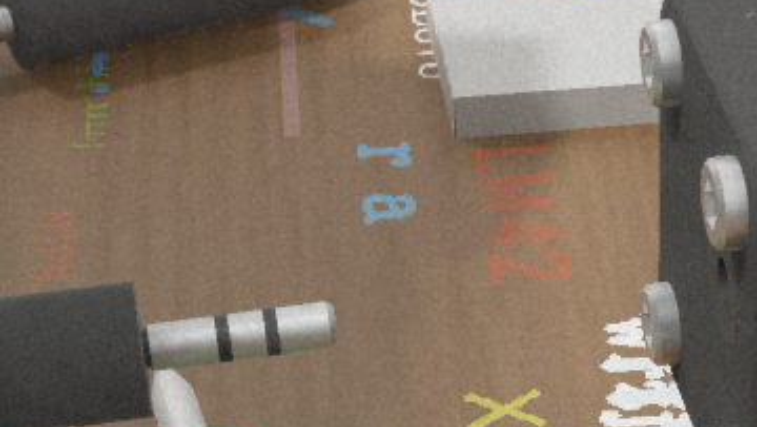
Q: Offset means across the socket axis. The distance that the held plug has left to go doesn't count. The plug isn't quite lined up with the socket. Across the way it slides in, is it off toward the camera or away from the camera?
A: away
